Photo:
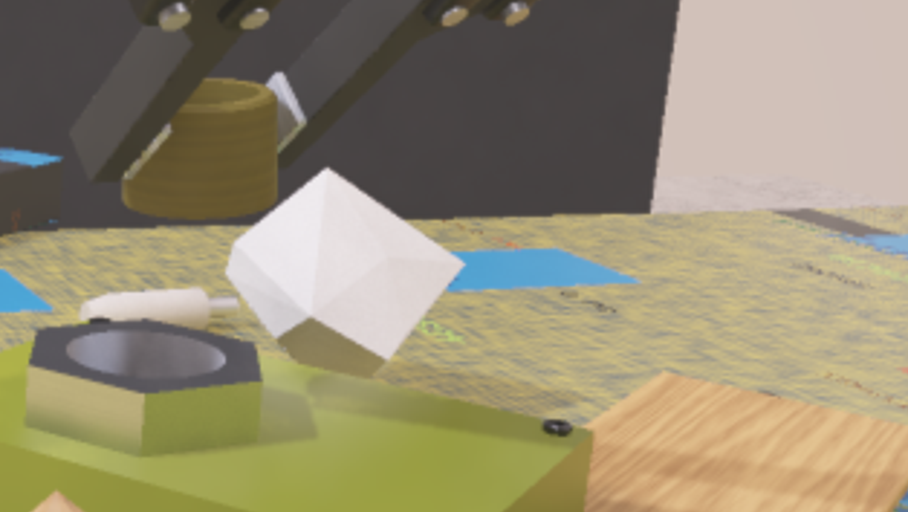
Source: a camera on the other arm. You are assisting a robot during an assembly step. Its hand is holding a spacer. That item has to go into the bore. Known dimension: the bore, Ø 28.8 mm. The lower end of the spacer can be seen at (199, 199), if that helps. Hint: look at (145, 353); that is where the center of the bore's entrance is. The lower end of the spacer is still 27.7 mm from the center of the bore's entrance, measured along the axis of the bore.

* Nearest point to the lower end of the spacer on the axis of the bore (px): (155, 203)
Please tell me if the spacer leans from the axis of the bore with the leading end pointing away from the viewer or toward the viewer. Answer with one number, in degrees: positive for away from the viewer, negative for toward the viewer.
3
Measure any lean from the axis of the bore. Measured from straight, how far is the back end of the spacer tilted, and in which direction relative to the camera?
3°, toward the camera
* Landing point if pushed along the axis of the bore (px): (189, 346)
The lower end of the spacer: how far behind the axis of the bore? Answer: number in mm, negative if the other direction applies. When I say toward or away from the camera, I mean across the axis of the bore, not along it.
6.6
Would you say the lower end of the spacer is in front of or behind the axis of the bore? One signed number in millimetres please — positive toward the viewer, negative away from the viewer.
-6.6
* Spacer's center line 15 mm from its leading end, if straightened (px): (206, 116)
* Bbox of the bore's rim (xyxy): [66, 331, 224, 378]
